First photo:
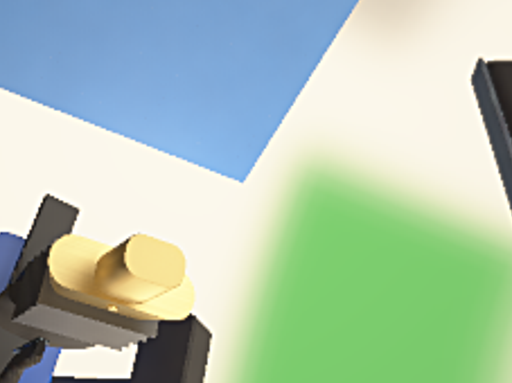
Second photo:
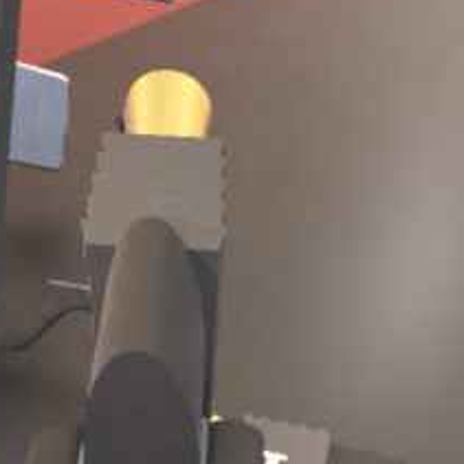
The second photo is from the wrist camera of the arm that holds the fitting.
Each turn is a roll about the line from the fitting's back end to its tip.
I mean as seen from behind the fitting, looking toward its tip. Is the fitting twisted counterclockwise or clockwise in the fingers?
clockwise
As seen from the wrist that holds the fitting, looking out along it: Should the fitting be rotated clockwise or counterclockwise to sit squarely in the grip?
counterclockwise
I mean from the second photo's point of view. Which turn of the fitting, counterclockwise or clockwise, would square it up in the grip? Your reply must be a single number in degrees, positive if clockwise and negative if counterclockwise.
-6
